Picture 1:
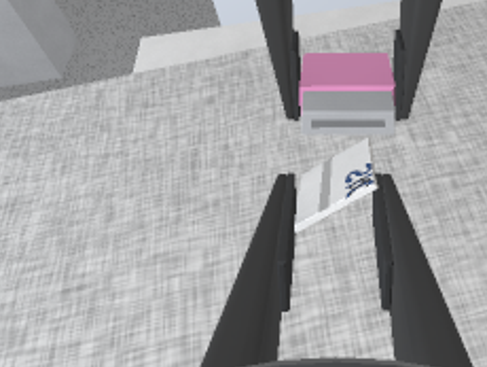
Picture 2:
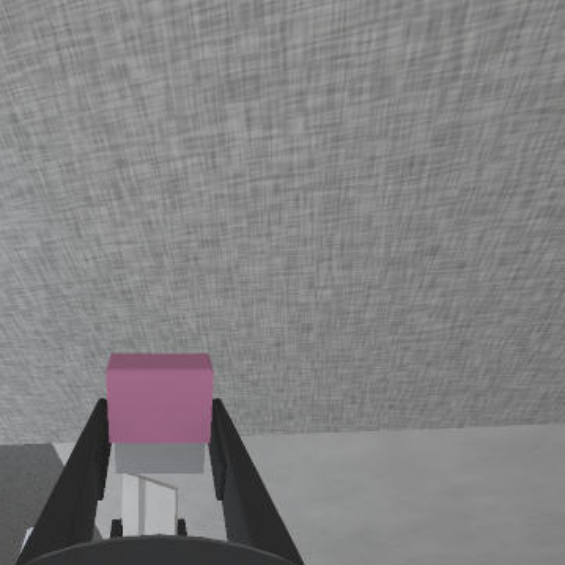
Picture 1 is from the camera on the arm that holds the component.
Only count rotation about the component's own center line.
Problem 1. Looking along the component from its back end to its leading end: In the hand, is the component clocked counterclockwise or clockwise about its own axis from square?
counterclockwise
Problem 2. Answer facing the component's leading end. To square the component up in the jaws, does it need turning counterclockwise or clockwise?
counterclockwise
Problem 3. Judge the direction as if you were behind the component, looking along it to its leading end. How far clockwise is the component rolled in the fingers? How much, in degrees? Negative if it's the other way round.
-30
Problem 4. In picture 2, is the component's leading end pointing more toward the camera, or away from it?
toward
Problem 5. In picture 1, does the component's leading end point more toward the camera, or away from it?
away
